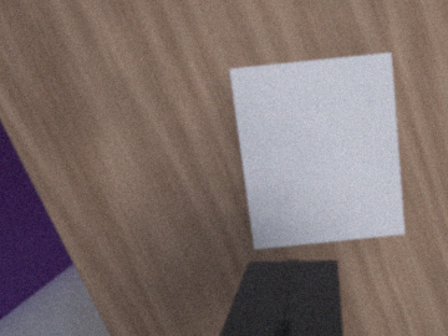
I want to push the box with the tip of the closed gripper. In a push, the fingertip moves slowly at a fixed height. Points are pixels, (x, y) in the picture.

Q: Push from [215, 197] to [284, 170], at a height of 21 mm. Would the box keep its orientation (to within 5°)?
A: Yes.
